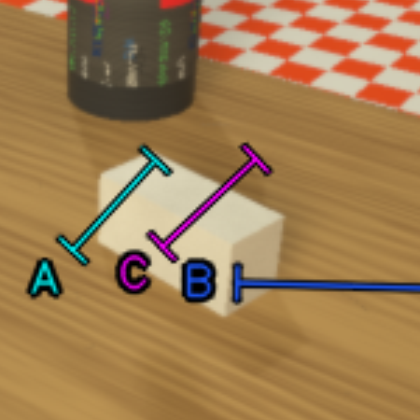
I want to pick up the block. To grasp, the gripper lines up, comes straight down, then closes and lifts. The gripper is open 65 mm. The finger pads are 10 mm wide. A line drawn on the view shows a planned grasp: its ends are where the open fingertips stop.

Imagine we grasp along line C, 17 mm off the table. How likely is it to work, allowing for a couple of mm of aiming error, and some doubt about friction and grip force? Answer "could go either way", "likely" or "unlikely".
likely
